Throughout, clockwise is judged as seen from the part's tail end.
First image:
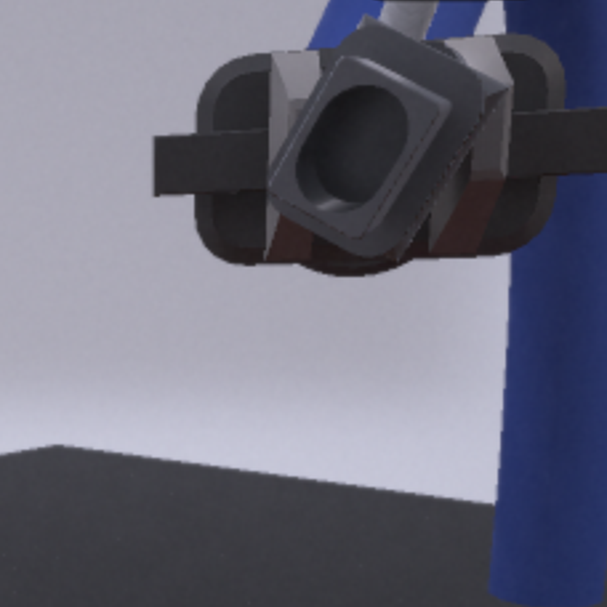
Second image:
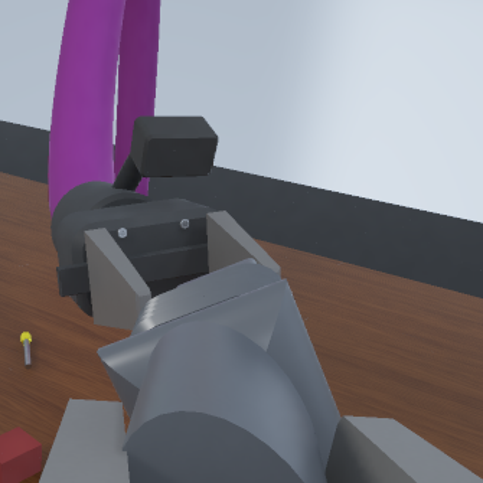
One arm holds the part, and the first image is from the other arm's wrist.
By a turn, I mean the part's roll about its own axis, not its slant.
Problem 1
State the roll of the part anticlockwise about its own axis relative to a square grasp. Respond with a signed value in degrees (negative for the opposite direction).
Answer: 29.4
